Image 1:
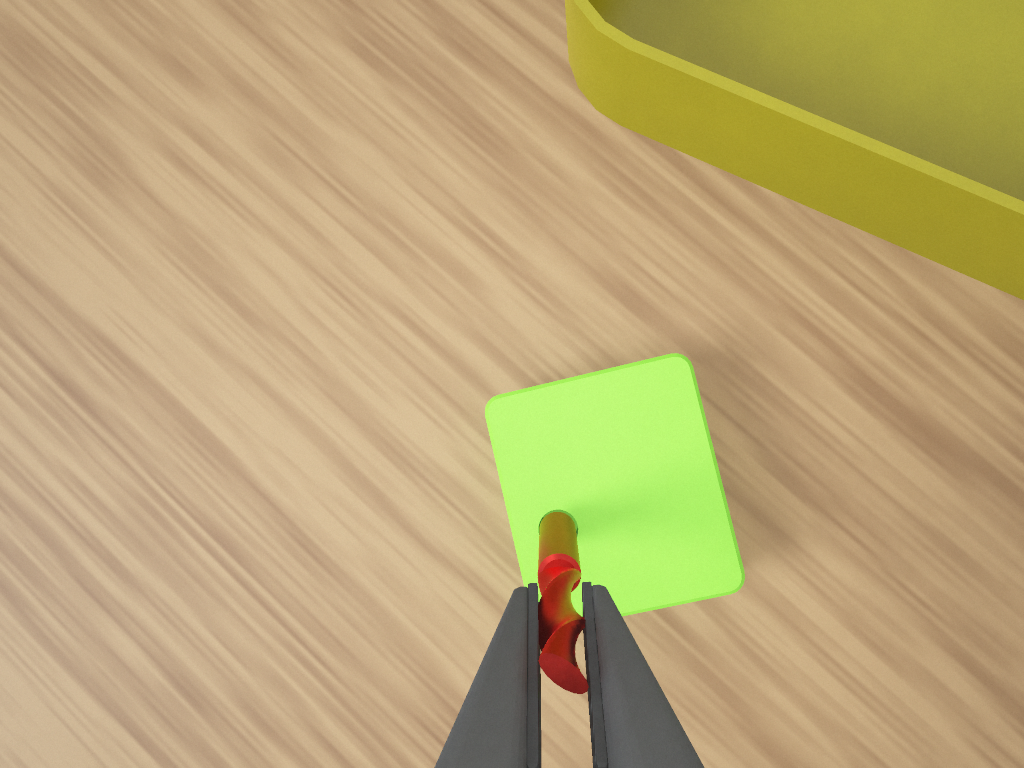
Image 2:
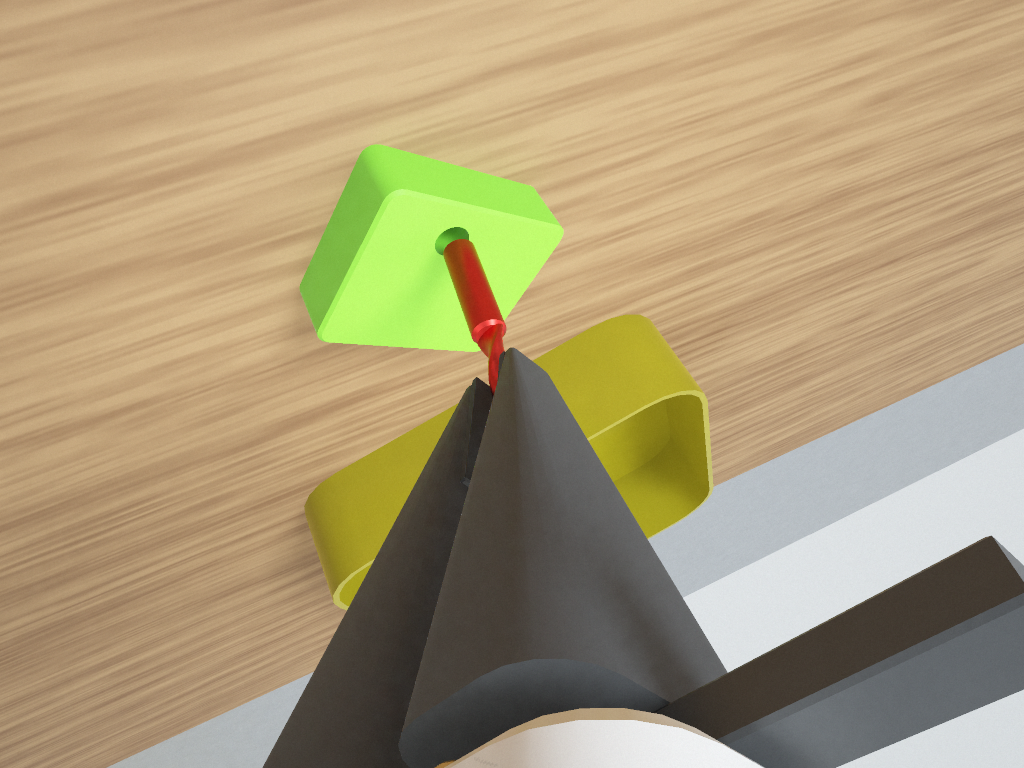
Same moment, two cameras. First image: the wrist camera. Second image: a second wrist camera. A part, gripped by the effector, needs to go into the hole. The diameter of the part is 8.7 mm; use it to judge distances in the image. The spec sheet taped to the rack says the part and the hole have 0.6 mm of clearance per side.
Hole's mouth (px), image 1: (558, 529)
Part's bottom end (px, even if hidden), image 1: (557, 528)
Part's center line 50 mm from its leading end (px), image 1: (561, 615)
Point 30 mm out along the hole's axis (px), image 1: (551, 552)
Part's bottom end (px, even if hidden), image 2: (458, 249)
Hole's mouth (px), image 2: (452, 241)
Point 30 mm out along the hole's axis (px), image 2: (498, 321)
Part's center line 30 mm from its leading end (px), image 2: (488, 331)
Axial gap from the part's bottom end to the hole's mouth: 3.0 mm
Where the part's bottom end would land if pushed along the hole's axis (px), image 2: (454, 242)
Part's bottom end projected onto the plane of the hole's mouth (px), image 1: (558, 526)
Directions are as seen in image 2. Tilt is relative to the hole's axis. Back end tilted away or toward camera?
toward
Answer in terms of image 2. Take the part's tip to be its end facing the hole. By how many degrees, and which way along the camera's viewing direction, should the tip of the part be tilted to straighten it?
6° toward the camera
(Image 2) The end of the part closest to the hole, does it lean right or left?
It leans right.
